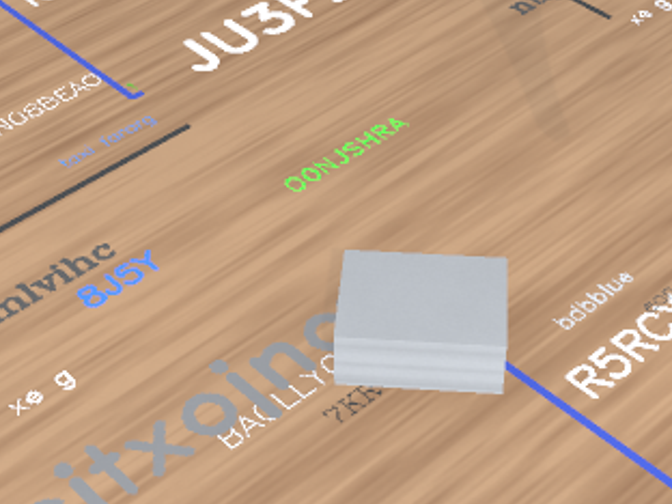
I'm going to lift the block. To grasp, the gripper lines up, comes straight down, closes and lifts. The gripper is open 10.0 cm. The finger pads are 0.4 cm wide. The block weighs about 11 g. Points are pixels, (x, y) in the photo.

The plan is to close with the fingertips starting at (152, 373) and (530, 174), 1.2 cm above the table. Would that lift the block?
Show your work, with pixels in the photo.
Way in: clear.
The fingers overlap it by 0.2 cm from their tips.
They only catch its edge, so the first finger pushes it aside.
Answer: No.
